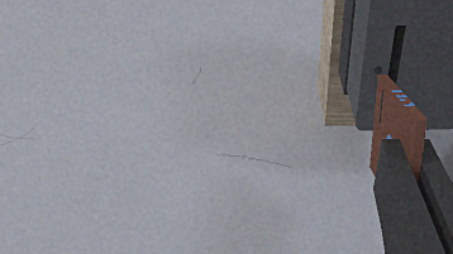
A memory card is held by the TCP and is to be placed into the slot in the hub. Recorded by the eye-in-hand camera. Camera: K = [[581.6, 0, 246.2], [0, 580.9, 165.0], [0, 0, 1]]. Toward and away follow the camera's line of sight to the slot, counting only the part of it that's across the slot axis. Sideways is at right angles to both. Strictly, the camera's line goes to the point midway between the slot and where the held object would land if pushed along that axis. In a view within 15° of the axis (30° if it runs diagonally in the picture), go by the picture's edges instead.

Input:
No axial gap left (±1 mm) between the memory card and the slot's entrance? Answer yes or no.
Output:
no
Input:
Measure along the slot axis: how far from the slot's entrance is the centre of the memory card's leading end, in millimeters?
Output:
13 mm
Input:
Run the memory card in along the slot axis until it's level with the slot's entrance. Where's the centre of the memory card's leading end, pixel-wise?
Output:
[369, 92]
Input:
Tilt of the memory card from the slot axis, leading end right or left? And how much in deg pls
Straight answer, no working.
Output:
7° left
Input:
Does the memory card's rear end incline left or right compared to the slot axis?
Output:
right
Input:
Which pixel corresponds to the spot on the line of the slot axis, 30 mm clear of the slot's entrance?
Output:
[420, 141]
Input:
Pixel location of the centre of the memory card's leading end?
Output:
[377, 121]
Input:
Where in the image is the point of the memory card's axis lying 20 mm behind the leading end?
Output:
[398, 153]
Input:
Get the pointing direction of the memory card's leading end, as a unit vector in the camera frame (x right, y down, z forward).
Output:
[-0.02, -0.41, 0.91]
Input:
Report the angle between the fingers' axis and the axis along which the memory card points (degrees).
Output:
14
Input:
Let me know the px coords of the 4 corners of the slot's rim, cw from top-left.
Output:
[395, 25], [406, 25], [392, 108], [382, 109]
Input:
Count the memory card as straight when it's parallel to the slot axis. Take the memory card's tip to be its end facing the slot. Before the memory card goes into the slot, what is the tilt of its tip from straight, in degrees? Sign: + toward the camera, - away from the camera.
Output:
-14°
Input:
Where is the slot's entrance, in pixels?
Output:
[393, 69]
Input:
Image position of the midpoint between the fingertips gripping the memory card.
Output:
[399, 161]
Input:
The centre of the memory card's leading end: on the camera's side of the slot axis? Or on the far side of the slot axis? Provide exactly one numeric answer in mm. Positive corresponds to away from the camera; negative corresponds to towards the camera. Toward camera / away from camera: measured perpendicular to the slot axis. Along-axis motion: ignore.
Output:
4
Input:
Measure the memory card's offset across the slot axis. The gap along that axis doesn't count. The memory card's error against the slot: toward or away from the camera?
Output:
Away
